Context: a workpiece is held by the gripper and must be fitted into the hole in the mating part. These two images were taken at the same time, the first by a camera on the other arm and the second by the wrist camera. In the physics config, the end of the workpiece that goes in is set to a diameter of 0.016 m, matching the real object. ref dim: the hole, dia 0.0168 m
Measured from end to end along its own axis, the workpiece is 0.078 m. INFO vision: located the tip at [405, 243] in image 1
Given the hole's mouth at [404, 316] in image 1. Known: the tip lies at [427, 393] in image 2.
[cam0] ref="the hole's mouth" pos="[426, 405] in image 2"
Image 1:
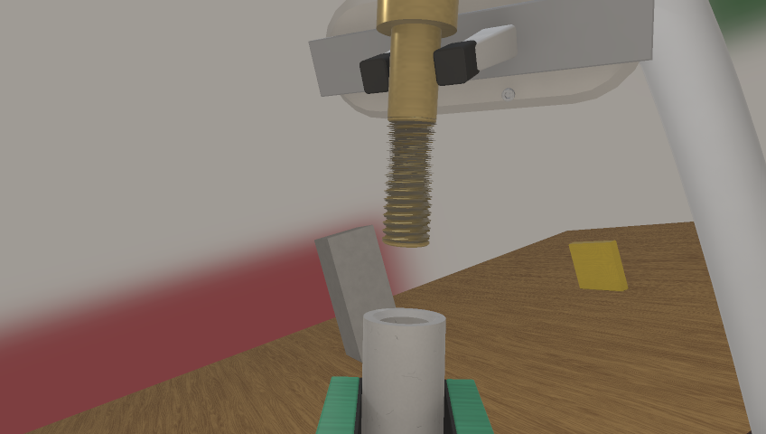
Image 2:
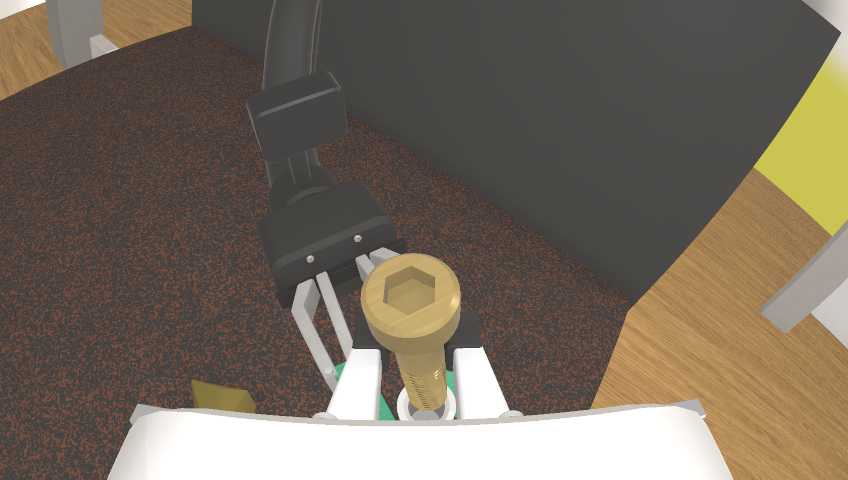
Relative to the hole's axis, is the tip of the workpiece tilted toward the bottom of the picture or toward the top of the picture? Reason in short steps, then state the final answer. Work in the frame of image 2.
Tip at [427, 393]
50 mm back along its center line: [418, 339]
If it were straight, that would be at [430, 353]
The difference has a component of 13.7 px toward the top of the picture
At about 3.15 px/mm, that's 13.7 / 3.15 = 4.3 mm
Its rear end leans asin(4.3 / 50) = 5° that way, so its tip points toward the bottom of the picture
Answer: Down
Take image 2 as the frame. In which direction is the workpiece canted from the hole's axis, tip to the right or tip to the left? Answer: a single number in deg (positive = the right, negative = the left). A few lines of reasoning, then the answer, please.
Tip at [427, 393]
50 mm back along its center line: [418, 339]
If it were straight, that would be at [430, 353]
The difference has a component of 12.7 px to the left
At about 3.38 px/mm, that's 12.7 / 3.38 = 3.8 mm
Its rear end leans asin(3.8 / 50) = 4° that way, so its tip points to the right
Answer: 4
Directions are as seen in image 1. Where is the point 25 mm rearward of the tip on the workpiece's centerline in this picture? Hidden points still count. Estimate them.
[409, 165]
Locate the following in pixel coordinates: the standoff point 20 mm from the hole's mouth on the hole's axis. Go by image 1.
[405, 255]
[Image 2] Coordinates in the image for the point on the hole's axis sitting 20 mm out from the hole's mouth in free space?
[427, 395]
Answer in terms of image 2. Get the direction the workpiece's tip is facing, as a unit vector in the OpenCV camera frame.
[0.06, 0.63, 0.78]
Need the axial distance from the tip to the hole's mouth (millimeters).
23.8
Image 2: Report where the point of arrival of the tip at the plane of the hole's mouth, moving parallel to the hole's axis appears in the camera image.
[426, 405]
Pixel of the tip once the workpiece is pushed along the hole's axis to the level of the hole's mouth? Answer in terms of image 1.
[404, 316]
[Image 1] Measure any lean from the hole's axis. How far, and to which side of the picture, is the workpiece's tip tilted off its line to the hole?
2° to the left
